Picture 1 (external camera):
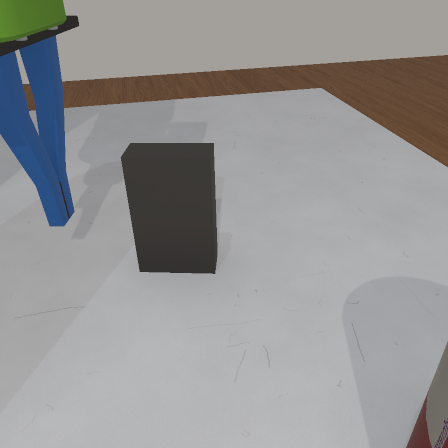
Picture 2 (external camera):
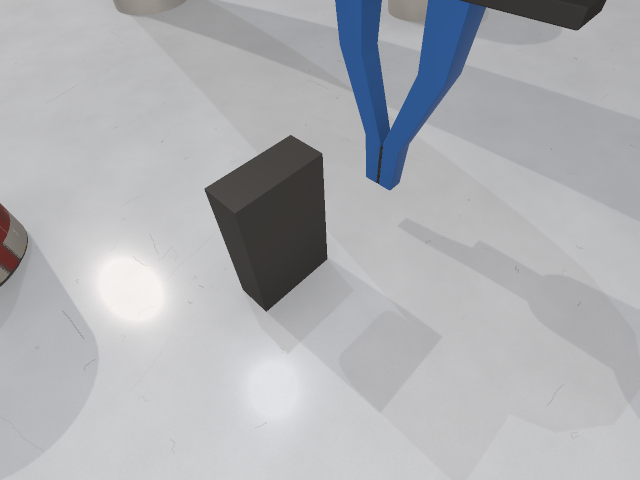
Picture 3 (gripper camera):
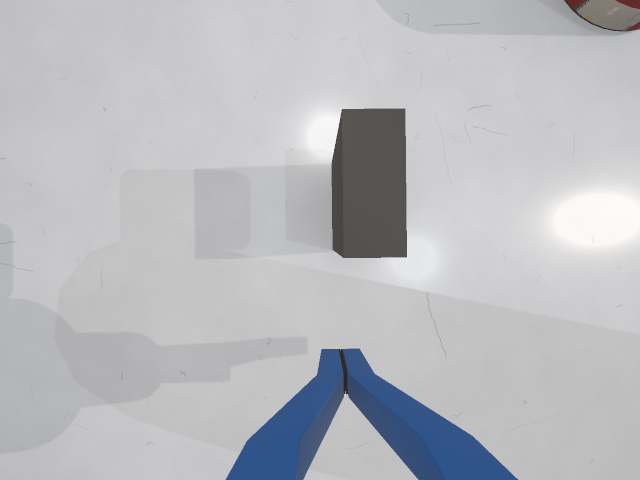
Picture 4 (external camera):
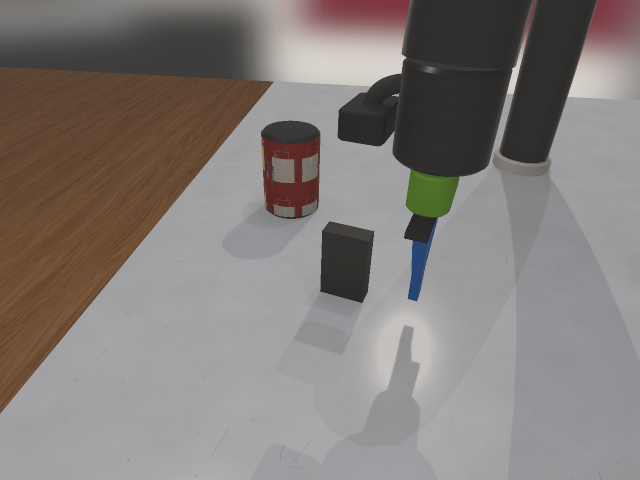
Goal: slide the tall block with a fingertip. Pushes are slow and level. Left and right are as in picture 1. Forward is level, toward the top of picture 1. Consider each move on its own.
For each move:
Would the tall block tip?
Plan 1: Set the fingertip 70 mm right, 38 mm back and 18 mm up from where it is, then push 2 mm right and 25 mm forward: Yes.
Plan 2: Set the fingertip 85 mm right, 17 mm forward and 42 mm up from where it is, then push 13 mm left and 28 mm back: Yes.
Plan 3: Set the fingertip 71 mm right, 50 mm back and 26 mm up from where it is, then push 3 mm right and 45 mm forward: Yes.
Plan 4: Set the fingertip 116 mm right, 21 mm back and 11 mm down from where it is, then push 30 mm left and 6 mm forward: No.
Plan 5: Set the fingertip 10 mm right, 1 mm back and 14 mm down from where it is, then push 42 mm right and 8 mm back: No.
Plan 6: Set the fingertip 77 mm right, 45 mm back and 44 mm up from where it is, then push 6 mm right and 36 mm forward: Yes.
